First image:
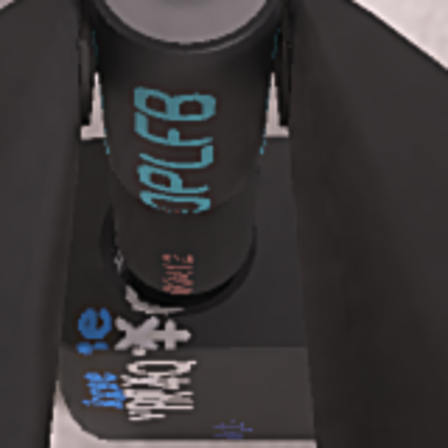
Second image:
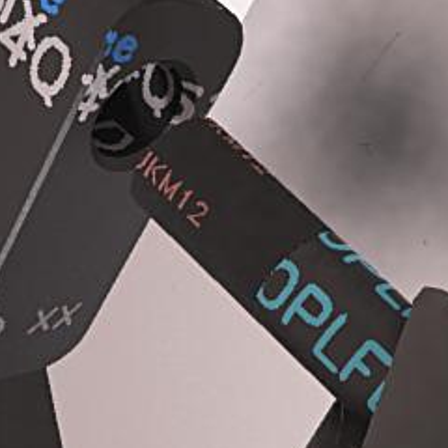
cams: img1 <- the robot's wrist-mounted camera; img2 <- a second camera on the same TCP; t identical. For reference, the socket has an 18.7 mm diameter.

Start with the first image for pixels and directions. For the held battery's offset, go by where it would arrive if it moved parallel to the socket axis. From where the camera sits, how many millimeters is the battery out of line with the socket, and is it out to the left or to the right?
0.9 mm, to the right

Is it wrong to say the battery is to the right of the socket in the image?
No

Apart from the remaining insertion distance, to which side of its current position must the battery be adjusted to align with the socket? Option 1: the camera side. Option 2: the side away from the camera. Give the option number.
2

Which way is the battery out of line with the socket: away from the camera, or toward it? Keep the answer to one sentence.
It is out of line toward the camera.
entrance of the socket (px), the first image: (178, 239)
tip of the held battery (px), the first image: (184, 229)
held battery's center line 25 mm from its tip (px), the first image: (184, 149)
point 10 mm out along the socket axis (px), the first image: (176, 212)
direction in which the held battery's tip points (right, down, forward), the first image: [-0.01, 0.52, 0.85]
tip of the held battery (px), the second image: (175, 161)
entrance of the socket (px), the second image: (145, 117)
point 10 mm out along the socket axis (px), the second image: (186, 154)
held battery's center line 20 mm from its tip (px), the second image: (260, 242)
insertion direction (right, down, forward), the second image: [-0.73, -0.66, 0.19]
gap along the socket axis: 10.4 mm
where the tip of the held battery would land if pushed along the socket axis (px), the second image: (132, 122)
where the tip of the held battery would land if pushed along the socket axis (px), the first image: (186, 256)

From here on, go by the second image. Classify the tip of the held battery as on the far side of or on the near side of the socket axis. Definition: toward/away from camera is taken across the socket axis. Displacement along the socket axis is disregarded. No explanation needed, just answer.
near side

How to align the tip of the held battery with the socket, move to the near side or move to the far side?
far side

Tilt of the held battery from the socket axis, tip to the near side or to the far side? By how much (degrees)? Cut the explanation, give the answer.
1° to the near side
